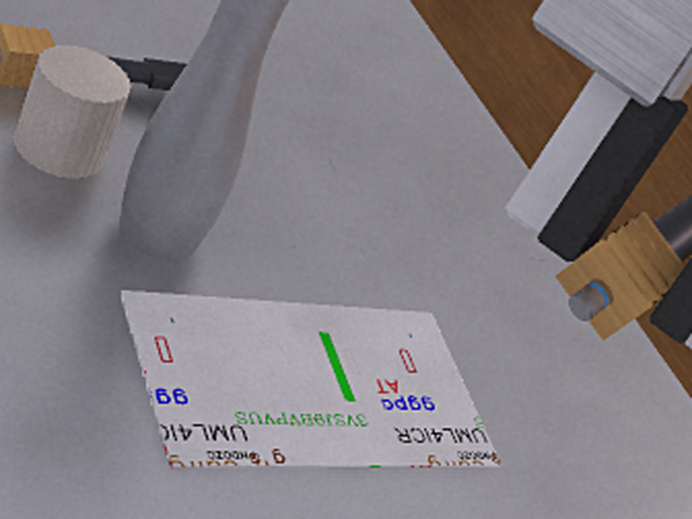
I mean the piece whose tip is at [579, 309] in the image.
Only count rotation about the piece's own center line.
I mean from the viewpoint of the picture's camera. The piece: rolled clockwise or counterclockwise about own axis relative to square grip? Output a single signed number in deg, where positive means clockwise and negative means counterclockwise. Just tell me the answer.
17

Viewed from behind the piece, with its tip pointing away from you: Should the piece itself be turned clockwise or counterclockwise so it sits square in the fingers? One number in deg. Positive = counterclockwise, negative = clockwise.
-17

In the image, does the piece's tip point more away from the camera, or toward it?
toward
